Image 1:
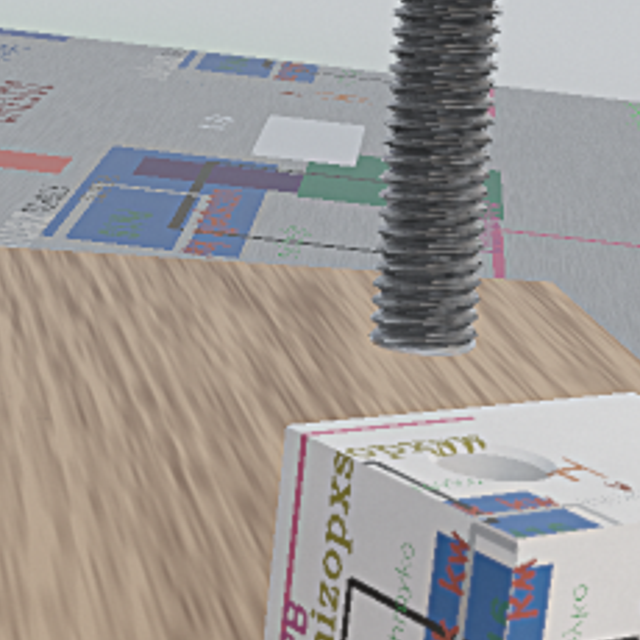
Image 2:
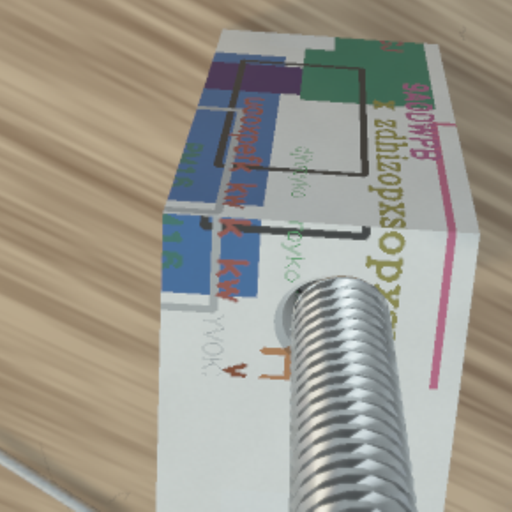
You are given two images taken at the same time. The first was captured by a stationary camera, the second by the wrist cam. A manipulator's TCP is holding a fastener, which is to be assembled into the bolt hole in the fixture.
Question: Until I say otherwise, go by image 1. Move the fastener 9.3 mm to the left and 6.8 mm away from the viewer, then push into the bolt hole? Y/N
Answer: No. That move goes the wrong way. Swing the fastener's tail end 2 degrees to the right, pivoting on its tip. Shift the fastener 9.3 mm to the right and 6.8 mm away from the viewer. Then push it straight in.
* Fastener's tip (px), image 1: (422, 344)
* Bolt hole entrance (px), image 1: (492, 461)
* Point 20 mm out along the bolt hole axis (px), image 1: (514, 289)
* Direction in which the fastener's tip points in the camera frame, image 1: [-0.07, 0.96, 0.27]
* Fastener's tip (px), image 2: (340, 316)
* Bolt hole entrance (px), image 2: (328, 323)
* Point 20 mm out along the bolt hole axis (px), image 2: (325, 429)
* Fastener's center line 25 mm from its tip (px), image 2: (350, 472)
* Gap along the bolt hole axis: 14.1 mm
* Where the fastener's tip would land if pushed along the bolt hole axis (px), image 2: (341, 250)
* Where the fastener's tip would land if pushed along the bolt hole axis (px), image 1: (407, 468)
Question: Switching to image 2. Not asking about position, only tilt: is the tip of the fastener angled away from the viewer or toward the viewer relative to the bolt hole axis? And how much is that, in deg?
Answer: Away, 1 degree
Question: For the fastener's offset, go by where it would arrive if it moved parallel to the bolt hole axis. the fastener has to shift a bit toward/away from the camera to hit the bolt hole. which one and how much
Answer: away, 11.4 mm
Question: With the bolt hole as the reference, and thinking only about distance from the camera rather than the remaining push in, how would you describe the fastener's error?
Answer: Closer to the camera than the target
